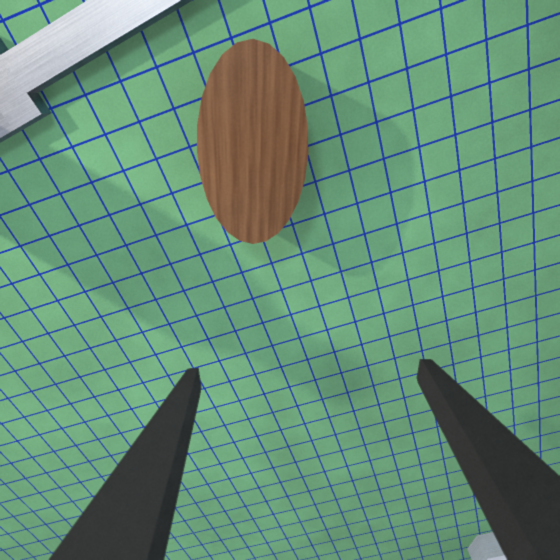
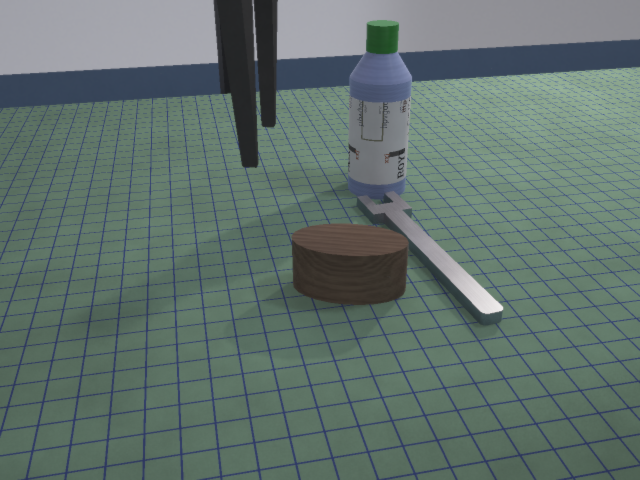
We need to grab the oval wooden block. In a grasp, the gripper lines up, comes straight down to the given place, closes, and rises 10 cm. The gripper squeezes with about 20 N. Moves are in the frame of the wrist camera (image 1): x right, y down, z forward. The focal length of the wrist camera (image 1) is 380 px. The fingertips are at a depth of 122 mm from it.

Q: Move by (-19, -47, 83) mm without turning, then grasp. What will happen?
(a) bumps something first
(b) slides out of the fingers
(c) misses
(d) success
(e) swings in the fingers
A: c

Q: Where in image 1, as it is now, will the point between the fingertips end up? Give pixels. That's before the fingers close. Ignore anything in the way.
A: (262, 248)

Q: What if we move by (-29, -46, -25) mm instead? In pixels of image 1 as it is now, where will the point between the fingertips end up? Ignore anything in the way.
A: (205, 216)

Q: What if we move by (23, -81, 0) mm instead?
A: (380, 119)

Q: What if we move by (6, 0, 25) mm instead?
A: (319, 357)

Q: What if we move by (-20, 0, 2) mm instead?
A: (247, 371)
